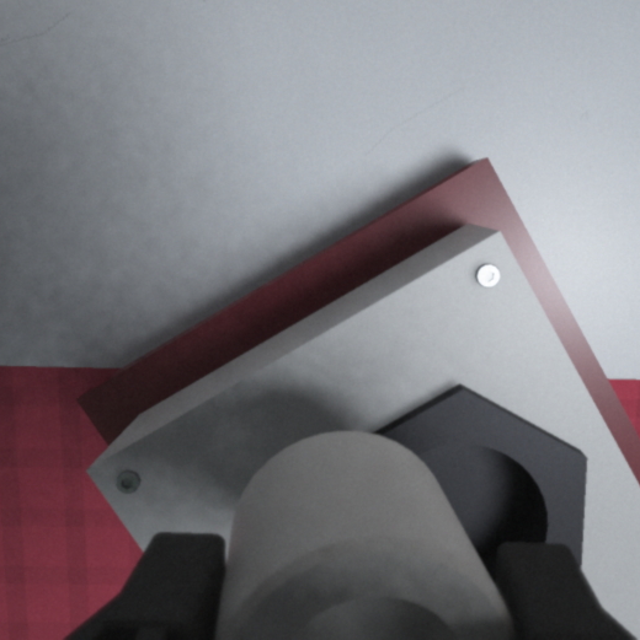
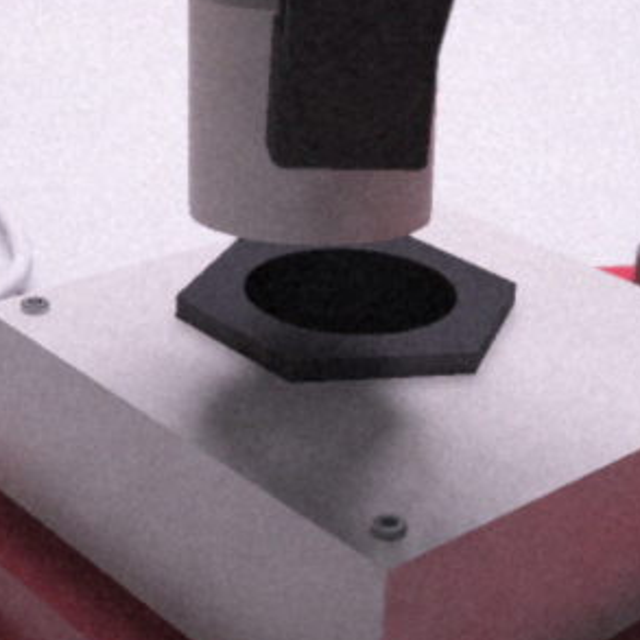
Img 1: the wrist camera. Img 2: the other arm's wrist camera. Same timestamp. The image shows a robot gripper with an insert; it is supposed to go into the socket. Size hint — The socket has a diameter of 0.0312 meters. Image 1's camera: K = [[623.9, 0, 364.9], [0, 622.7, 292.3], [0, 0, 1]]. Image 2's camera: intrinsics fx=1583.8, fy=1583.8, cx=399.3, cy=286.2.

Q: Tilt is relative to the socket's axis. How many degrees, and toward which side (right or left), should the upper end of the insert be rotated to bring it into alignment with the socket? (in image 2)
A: 2° to the right
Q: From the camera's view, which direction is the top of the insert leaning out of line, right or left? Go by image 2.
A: Left
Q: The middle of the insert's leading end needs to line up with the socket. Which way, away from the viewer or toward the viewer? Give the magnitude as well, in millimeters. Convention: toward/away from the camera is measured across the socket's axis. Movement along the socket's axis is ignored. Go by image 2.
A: 22.4 mm away
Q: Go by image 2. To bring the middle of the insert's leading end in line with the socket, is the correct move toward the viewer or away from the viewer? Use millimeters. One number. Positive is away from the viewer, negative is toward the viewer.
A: 22.4
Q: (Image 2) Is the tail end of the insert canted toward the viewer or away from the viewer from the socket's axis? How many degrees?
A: 6° away
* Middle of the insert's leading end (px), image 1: (342, 534)
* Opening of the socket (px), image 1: (460, 527)
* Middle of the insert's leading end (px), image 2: (310, 211)
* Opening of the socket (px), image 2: (350, 289)
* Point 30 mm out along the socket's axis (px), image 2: (362, 90)
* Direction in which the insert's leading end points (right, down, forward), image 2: [-0.04, 0.95, 0.30]
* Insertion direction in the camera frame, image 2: [-0.07, 0.91, 0.40]
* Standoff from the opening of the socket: 20.3 mm
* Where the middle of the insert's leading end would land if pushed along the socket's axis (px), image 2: (303, 355)
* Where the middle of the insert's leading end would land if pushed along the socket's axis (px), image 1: (343, 471)
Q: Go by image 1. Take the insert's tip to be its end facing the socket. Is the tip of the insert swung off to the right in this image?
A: No.
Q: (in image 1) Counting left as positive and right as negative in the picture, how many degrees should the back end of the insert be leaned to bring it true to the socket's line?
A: 6°
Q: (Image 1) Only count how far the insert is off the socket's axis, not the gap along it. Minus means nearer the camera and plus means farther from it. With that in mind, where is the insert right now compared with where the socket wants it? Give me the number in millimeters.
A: -13.9 mm
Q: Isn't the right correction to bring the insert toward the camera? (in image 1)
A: No
